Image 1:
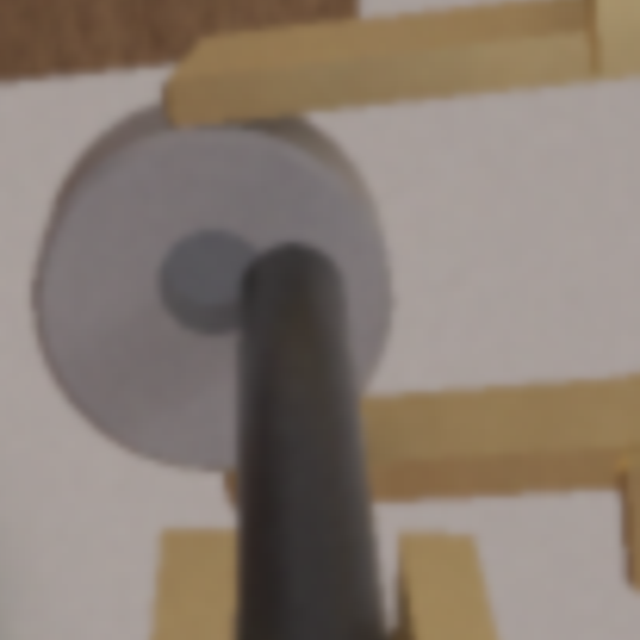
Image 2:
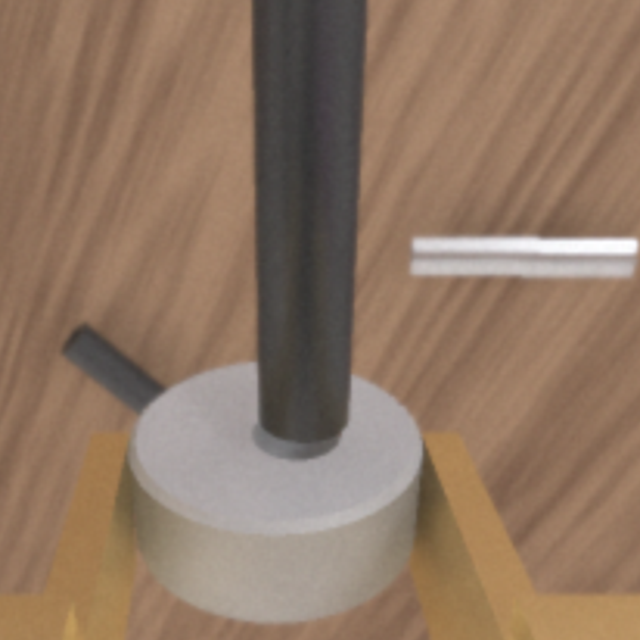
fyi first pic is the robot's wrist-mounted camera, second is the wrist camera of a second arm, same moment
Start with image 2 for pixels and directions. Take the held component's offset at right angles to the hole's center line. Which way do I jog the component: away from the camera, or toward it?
away
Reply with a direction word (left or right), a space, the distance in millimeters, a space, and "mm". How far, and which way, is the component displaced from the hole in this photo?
right 0.9 mm
